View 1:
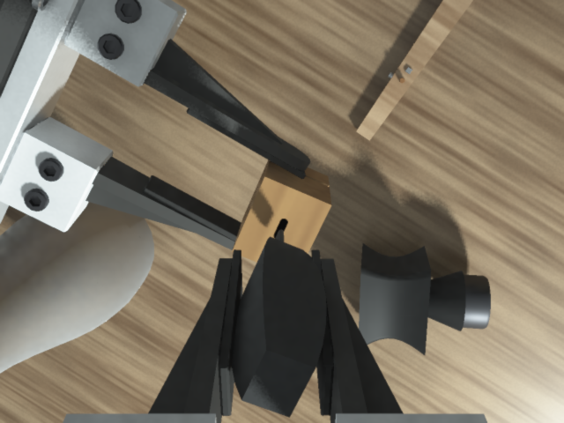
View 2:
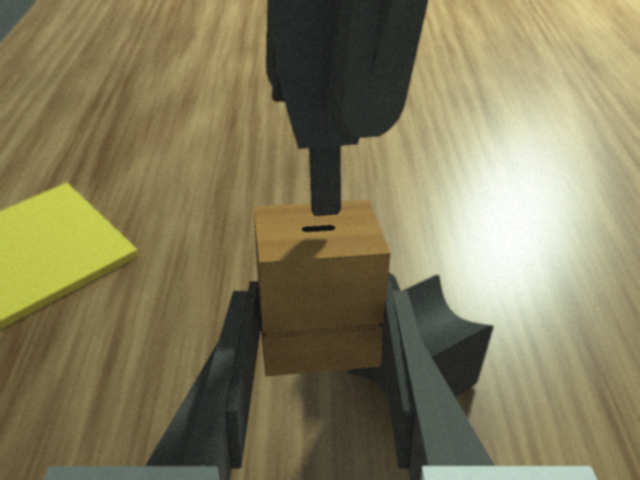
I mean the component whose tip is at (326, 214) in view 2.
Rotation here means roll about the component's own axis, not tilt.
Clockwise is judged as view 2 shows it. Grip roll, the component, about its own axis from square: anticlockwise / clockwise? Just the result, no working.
clockwise
